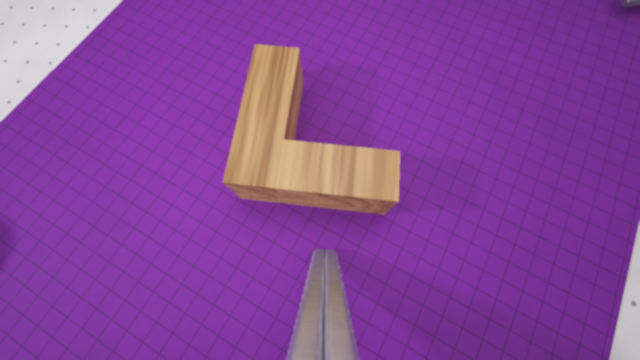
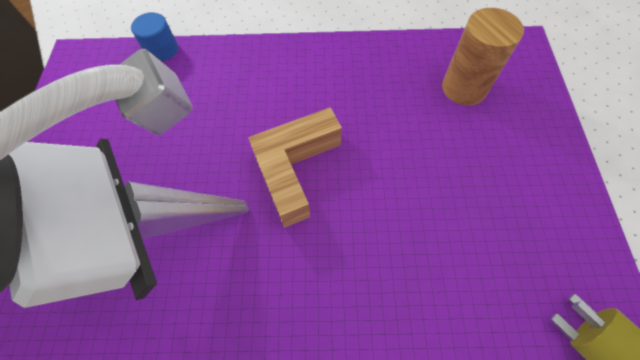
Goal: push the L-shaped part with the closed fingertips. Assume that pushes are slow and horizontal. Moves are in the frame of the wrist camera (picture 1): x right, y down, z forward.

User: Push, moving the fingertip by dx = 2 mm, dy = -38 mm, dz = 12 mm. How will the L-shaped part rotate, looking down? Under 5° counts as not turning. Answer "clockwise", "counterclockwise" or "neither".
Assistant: counterclockwise

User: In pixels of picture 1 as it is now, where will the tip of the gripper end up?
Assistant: (327, 177)

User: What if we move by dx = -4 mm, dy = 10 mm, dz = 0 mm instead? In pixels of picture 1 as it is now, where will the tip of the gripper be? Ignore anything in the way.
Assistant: (316, 271)

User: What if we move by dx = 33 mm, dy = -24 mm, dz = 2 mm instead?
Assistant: (390, 204)
